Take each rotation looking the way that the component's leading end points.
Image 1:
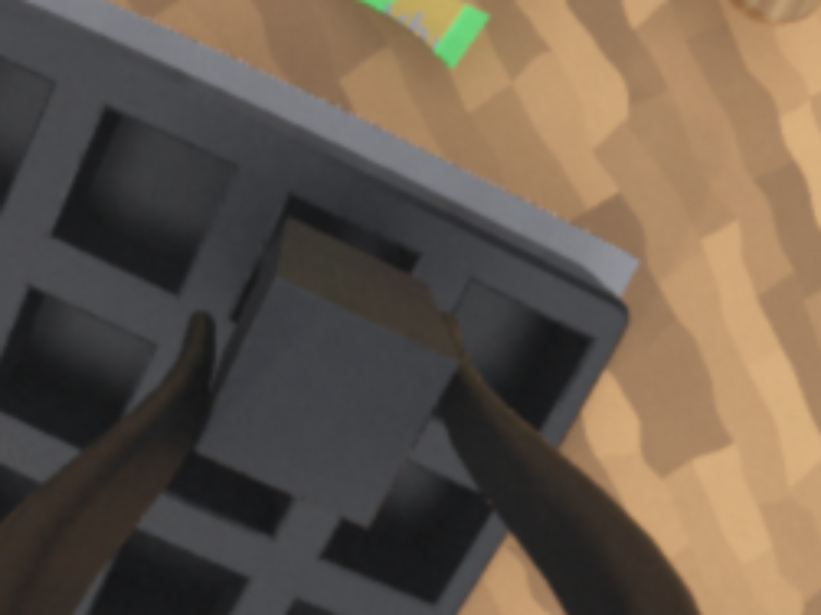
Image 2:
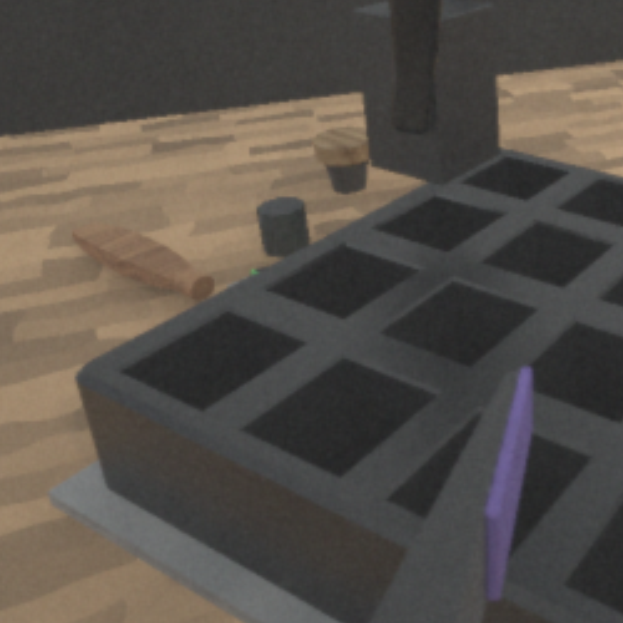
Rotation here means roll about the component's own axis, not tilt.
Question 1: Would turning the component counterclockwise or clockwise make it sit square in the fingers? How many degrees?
counterclockwise, 26°

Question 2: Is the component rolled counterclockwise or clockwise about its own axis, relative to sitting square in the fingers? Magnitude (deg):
clockwise, 26°
